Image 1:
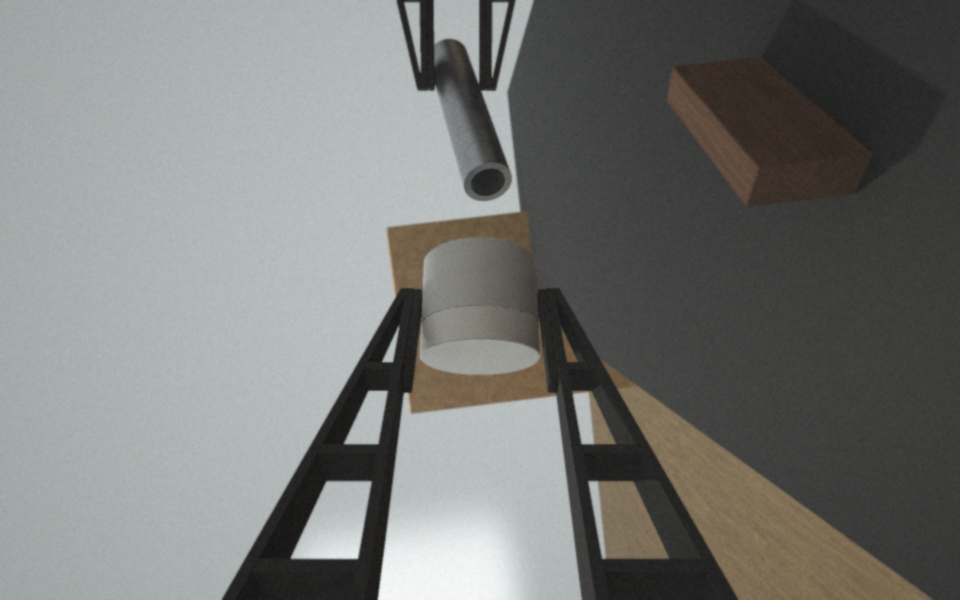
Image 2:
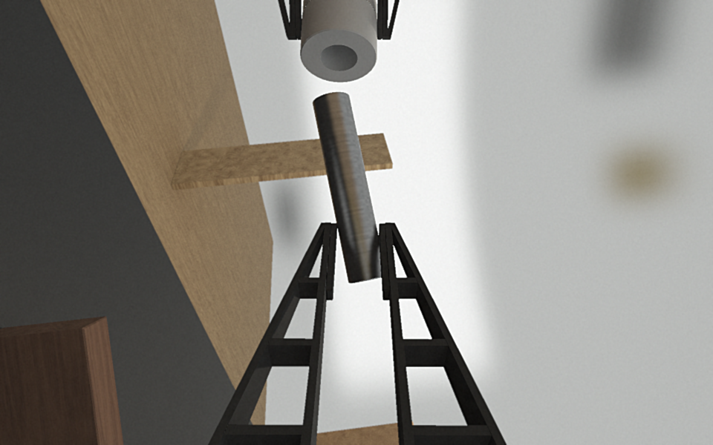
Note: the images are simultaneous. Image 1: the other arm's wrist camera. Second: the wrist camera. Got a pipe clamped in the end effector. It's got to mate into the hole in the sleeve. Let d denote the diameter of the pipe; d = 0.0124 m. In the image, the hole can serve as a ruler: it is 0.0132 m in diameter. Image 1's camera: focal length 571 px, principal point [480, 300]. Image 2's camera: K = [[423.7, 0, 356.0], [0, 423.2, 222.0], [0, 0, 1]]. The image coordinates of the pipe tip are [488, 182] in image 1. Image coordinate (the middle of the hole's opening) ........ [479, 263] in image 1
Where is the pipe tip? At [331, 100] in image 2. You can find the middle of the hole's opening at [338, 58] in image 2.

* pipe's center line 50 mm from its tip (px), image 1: [453, 73]
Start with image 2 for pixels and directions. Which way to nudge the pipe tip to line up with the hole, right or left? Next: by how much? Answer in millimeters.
right, 2.3 mm
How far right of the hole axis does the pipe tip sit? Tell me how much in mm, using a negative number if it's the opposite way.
-2.3
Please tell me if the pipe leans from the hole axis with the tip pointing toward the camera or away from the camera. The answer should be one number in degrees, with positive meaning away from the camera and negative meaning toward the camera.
-13
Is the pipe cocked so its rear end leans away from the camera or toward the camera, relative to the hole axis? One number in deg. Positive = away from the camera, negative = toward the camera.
+13
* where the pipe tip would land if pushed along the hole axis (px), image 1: [488, 255]
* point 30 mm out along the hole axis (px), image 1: [479, 161]
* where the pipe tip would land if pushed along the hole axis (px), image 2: [332, 49]
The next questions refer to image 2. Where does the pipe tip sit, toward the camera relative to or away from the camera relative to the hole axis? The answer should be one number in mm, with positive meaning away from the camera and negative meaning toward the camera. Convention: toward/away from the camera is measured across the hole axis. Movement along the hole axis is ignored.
-4.2
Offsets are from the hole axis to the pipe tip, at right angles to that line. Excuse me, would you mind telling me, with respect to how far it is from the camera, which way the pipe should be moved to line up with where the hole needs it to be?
Farther from the camera
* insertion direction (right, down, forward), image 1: [0.00, 0.92, -0.39]
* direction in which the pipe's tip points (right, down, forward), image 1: [0.20, 0.78, -0.59]
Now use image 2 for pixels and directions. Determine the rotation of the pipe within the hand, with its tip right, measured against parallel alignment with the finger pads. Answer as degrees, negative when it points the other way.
-12
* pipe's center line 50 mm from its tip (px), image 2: [361, 250]
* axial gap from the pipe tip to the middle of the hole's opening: 20.5 mm
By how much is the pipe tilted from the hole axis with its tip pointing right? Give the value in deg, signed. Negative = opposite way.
-13
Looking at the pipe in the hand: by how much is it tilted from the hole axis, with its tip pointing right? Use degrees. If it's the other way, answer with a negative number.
-13
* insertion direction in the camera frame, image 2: [0.00, -0.94, 0.34]
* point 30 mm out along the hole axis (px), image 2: [337, 132]
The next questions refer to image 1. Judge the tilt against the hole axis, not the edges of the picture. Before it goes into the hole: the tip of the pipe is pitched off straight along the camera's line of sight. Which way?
Toward the lens
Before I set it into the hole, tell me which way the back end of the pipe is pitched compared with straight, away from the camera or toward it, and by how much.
Away from the camera by 14°
